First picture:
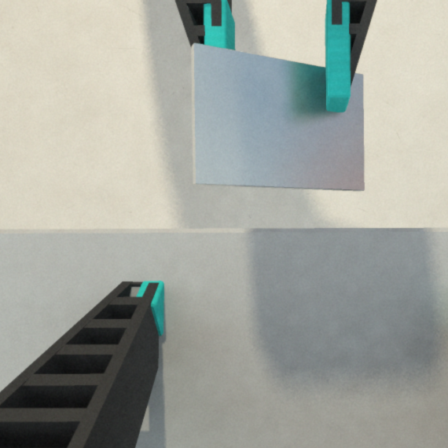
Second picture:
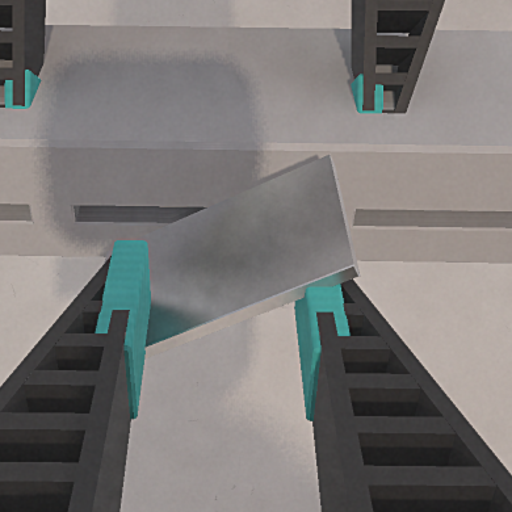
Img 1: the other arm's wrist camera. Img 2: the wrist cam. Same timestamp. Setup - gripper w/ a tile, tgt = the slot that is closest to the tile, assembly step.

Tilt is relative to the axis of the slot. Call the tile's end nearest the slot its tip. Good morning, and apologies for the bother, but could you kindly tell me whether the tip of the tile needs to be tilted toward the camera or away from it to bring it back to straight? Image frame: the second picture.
Toward

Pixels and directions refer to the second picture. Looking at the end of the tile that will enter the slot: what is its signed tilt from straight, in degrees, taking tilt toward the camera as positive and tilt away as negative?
-5°

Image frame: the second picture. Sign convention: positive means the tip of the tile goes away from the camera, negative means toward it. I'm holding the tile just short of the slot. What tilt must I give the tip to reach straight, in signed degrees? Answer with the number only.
-5

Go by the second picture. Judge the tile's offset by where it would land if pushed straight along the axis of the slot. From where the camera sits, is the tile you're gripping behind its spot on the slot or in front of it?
In front

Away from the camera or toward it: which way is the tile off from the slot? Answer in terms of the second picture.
toward

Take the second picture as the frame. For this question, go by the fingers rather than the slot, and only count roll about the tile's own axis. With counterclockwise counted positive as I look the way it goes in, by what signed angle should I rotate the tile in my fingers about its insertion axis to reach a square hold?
-28°

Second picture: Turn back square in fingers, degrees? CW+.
+28°

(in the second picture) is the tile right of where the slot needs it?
yes

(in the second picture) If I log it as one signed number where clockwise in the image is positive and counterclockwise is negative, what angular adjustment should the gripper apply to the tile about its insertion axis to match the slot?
28°
